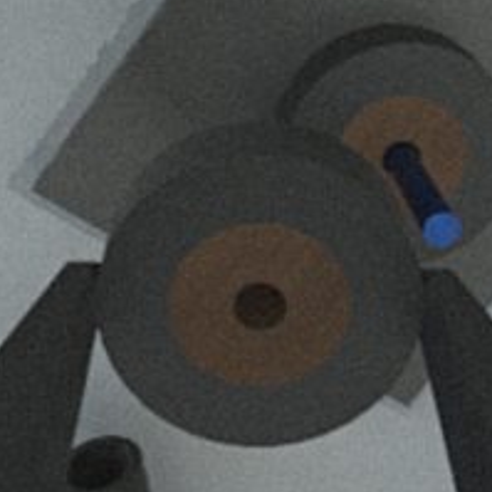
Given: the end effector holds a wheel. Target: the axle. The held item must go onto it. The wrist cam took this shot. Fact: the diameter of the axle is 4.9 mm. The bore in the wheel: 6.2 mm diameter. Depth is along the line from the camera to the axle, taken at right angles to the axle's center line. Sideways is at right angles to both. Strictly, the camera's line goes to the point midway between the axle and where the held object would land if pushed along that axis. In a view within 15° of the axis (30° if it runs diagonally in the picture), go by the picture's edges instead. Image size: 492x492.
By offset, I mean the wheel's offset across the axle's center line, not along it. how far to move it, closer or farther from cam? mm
farther, 10.0 mm

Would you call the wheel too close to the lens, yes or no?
Yes

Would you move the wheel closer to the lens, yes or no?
No

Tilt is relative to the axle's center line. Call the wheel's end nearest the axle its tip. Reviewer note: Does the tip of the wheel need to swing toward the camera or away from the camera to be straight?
The tip needs to swing 2° toward the camera.

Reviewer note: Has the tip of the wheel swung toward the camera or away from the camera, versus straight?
The tip has swung 2° away from the camera.

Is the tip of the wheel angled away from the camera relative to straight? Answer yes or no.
yes

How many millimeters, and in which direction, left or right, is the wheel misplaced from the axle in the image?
23.1 mm, left

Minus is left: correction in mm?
23.1 mm

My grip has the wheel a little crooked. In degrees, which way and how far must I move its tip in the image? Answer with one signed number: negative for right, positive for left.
5°
